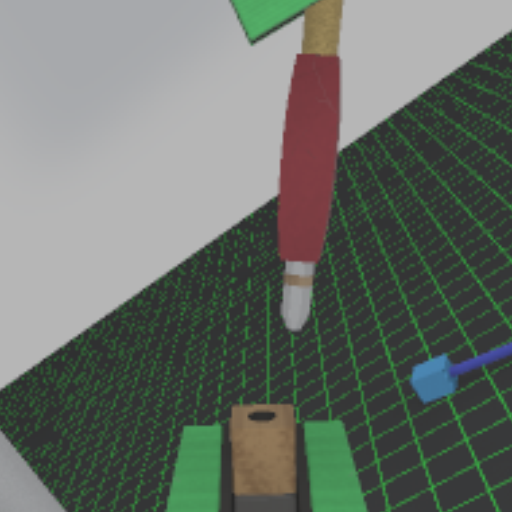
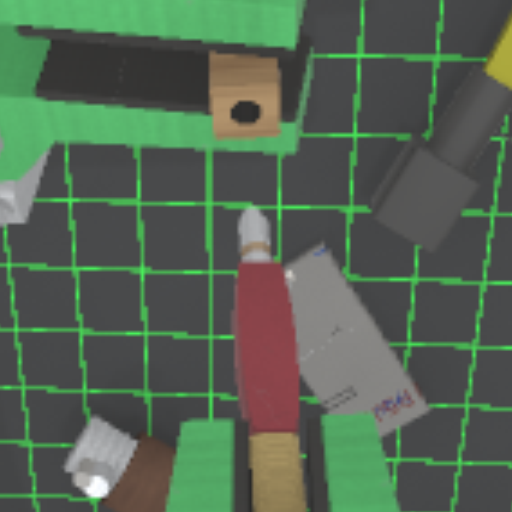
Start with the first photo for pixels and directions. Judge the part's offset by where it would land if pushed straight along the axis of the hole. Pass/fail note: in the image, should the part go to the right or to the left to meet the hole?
To the left
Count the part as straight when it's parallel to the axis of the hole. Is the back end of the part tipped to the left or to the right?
right
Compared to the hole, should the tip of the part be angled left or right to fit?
Right.
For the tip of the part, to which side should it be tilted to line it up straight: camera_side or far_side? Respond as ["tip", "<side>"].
["tip", "far_side"]
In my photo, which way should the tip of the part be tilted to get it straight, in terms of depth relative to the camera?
Away from the camera
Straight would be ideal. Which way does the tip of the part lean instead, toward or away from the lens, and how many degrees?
Toward the lens, 3°
